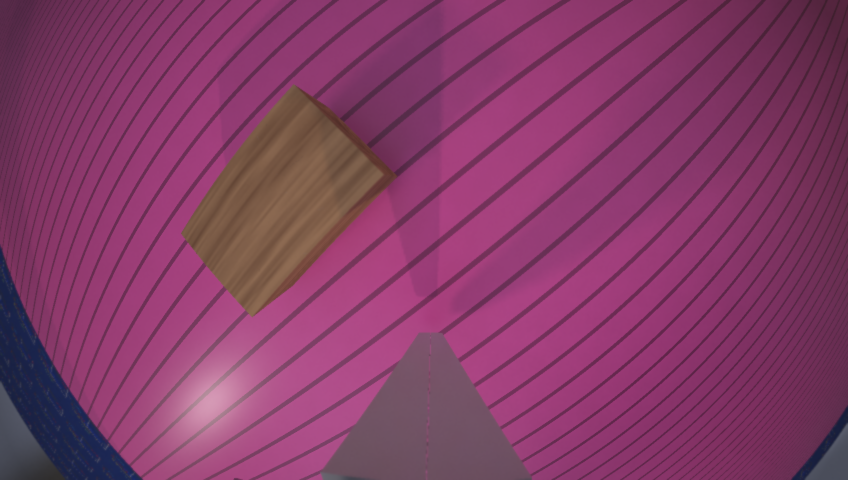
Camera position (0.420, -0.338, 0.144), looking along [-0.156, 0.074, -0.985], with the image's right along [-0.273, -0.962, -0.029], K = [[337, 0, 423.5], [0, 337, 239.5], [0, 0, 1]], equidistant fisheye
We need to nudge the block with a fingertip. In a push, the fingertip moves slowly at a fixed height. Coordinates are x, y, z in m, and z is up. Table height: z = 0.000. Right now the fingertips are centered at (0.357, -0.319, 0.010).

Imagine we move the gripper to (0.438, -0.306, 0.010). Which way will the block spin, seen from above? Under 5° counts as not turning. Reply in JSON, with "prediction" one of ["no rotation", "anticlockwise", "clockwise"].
{"prediction": "anticlockwise"}

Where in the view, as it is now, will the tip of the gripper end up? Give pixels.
(344, 161)

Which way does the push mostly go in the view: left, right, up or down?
up

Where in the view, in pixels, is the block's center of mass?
(289, 202)

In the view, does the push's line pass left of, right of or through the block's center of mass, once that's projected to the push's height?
Right of it

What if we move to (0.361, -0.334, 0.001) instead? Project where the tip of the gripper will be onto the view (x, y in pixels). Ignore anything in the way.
(460, 311)

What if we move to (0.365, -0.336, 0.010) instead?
(464, 311)

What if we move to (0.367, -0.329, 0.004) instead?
(447, 305)
